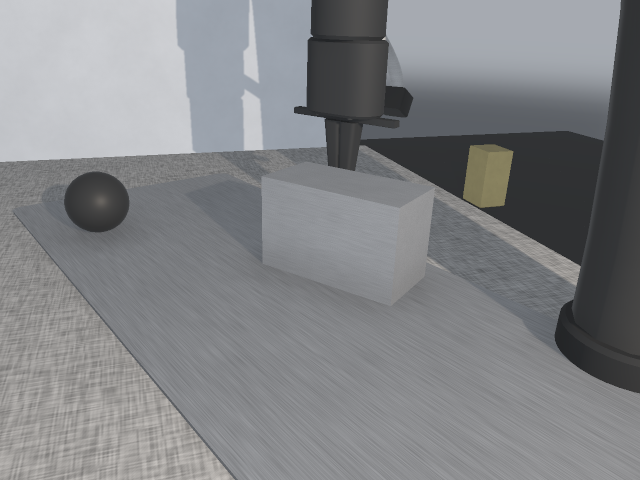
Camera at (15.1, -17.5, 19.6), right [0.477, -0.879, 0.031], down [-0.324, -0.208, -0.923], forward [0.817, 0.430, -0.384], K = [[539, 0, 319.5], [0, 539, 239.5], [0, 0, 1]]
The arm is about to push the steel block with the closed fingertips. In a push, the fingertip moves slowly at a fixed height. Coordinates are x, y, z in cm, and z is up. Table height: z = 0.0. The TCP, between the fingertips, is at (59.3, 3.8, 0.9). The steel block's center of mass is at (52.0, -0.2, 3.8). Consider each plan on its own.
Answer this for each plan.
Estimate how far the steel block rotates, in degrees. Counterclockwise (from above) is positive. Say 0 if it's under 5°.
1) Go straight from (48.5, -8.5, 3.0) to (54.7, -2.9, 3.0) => 26
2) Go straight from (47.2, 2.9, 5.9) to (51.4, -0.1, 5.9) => 0
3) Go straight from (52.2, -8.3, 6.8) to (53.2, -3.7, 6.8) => 7
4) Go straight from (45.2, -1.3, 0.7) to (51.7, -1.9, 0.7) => 16
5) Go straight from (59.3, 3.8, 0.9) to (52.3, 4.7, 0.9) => 27
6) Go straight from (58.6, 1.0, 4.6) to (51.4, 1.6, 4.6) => 26
